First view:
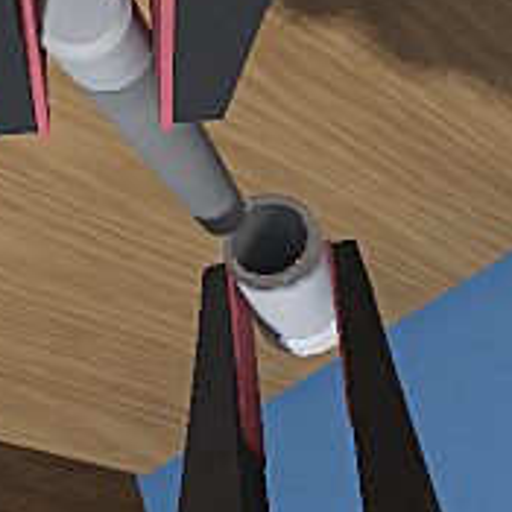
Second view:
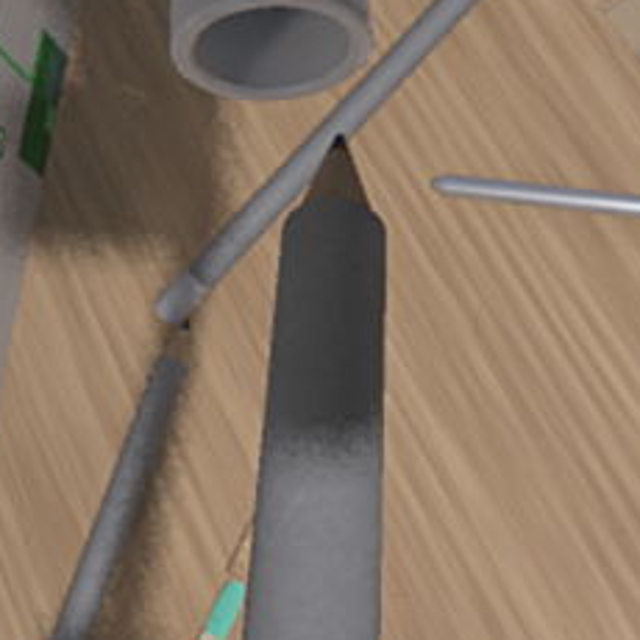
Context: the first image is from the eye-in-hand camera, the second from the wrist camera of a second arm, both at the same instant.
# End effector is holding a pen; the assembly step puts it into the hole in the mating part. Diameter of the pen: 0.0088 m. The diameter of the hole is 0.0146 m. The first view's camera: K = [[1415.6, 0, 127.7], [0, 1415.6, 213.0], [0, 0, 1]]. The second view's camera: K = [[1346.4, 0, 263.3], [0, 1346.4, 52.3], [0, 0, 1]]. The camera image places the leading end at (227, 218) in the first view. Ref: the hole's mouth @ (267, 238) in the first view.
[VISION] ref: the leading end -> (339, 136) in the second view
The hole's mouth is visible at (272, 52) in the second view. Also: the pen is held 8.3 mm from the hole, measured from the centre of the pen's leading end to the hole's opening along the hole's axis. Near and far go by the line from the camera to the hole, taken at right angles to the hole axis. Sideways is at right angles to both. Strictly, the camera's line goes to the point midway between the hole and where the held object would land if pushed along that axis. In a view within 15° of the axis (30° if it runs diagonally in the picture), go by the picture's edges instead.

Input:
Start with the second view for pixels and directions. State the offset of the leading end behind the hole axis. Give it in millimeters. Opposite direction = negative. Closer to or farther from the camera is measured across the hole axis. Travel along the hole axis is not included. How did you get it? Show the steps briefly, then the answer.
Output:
The second view: leading end at (339, 136), hole at (272, 52)
The first view: leading end at (227, 218), hole at (267, 238)
Let g be the gap along the axis, d the offset away from the second view's camera, and s the offset to the right in the second view
s ≈ 5.6 mm
In the second view it looks 7.8 mm out along the axis: 0.85 g + 0.53 d - 0.01 s = 7.8
In the first view it looks 6.7 mm out along the axis: 0.44 g + 0.85 d + 0.28 s = 6.7
Solving: g = 8.1 mm, d = 1.9 mm
Answer: +1.9
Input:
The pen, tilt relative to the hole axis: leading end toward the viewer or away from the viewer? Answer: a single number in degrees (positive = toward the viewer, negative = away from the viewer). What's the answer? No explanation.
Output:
-18
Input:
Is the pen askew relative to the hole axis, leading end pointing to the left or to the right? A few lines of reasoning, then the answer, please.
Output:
Leading end at (339, 136)
30 mm back along its center line: (323, 422)
If it were straight, that would be at (367, 475)
The difference has a component of 41.4 px to the left
At about 13.26 px/mm, that's 41.4 / 13.26 = 3.1 mm
Its back end leans asin(3.1 / 30) = 6° that way, so its leading end points to the right
Answer: Right
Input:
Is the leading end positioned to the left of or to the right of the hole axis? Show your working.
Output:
Leading end at (339, 136), hole at (272, 52)
Gap along the axis ≈ 8.3 mm
Pushed straight in, it lands at (333, 58)
Its miss has a component of 60.5 px to the right
Scale that way ≈ 10.8 px/mm
Offset = 60.5 / 10.8 = 5.6 mm
Answer: Right
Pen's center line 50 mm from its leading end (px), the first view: (197, 176)
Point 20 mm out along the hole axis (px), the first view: (243, 193)
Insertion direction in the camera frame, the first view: [0.30, 0.40, 0.87]
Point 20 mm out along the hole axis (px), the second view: (283, 253)
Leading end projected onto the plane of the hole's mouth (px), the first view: (237, 236)
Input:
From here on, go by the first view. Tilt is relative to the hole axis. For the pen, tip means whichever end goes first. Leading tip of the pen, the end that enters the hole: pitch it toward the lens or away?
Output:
Toward the lens
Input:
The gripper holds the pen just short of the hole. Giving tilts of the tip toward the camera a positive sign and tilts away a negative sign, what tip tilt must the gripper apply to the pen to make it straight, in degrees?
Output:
+19°
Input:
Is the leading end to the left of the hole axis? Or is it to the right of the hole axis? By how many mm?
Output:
Left, 4.7 mm
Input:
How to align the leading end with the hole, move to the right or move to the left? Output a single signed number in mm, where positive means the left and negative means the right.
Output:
-4.7
